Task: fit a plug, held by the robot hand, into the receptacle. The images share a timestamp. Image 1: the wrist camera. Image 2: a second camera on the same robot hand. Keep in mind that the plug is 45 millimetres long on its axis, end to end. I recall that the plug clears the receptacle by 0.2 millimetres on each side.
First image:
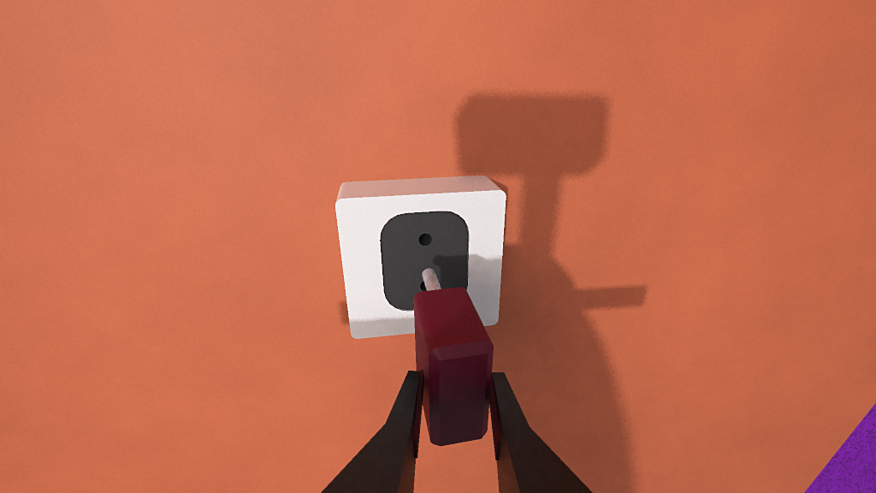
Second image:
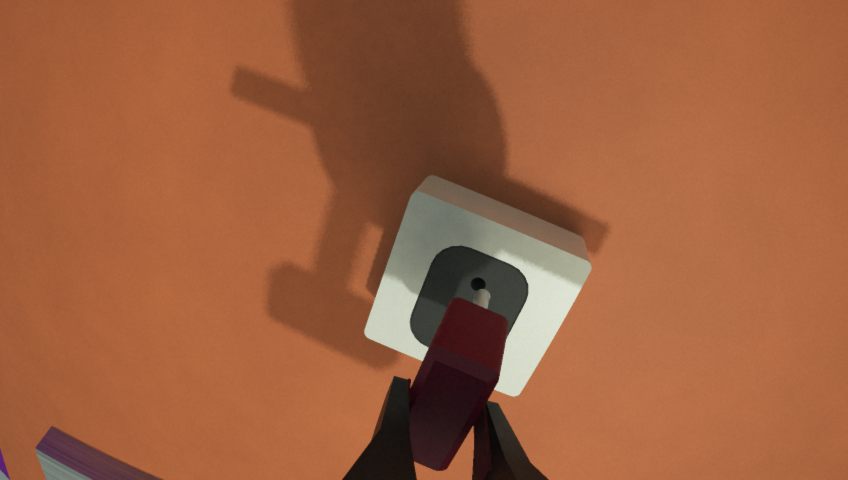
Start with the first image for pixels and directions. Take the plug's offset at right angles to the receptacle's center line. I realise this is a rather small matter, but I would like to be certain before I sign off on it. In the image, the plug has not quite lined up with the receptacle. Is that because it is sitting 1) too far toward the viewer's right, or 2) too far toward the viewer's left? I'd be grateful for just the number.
2
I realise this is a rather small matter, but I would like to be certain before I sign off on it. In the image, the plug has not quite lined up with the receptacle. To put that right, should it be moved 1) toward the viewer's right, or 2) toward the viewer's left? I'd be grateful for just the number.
1
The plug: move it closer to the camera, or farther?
Closer
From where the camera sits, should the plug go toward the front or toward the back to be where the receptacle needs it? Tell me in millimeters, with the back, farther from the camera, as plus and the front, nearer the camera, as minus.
-5 mm
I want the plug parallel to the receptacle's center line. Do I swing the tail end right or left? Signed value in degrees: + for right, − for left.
-2
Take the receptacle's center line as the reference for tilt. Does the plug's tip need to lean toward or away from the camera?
It needs to lean away from the camera.
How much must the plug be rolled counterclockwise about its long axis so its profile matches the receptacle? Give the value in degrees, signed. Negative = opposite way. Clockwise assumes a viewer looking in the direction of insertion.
0
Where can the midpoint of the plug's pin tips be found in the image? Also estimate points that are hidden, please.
(428, 297)
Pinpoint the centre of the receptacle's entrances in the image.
(425, 263)
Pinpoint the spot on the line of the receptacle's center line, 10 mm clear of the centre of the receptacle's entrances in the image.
(429, 276)
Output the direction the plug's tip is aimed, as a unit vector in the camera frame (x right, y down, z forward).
[-0.20, -0.44, 0.88]
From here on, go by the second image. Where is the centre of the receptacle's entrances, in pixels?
(467, 308)
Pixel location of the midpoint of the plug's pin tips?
(470, 322)
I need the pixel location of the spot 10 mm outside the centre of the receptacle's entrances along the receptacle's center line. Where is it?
(462, 324)
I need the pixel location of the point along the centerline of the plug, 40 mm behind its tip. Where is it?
(441, 406)
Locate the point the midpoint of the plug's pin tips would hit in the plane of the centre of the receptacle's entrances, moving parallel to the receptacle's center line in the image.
(476, 297)
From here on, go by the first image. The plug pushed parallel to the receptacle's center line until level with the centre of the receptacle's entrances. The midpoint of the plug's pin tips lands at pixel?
(423, 275)
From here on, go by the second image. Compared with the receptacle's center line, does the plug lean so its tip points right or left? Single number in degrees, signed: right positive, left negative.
2
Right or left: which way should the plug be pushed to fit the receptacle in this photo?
It should be pushed to the left.
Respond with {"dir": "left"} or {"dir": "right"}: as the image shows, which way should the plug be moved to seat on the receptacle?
{"dir": "left"}
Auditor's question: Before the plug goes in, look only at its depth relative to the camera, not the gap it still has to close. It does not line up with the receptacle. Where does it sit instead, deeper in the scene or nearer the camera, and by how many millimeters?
Nearer the camera, 5 mm
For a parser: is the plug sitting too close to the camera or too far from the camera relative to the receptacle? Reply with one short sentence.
It is too close to the camera.
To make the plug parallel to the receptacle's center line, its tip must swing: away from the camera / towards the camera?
towards
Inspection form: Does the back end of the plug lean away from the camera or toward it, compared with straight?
The back end leans 3° toward the camera.
